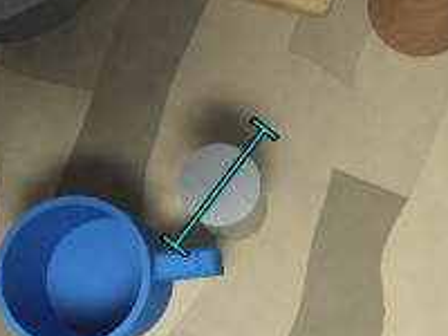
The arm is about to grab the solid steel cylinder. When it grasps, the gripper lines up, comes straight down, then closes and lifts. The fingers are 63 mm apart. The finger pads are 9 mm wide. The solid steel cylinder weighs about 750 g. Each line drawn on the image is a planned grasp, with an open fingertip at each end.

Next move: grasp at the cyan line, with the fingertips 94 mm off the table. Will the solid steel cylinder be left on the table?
No.
